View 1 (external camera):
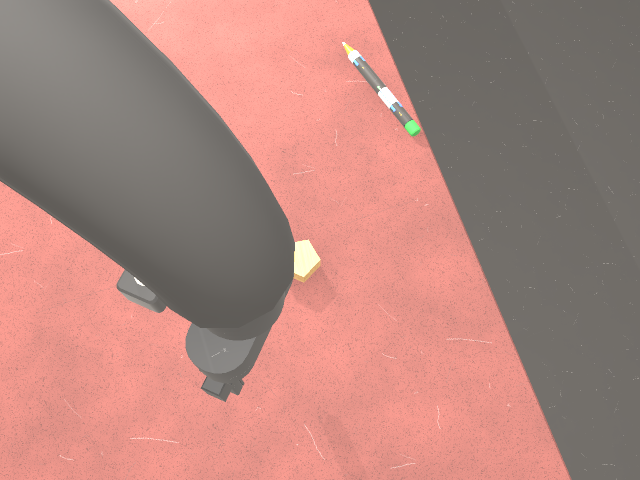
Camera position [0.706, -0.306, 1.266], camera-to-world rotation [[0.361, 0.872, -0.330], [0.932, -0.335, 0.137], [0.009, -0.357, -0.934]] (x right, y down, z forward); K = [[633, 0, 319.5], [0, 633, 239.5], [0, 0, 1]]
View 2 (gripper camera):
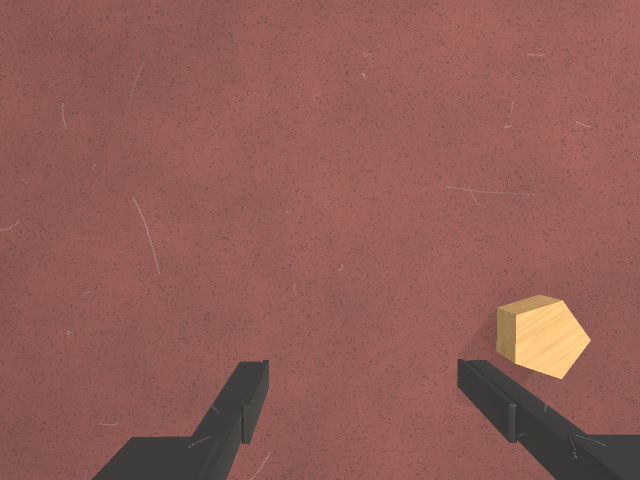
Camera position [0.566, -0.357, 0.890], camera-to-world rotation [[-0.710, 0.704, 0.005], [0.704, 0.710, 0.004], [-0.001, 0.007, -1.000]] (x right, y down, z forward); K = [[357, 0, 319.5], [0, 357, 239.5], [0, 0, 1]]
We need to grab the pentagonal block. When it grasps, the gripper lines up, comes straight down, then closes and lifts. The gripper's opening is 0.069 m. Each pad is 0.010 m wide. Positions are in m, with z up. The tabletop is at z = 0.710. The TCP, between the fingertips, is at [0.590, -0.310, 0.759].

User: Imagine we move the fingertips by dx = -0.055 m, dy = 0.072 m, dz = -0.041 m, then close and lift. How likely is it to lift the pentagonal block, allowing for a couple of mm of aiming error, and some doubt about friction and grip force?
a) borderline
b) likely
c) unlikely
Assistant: a
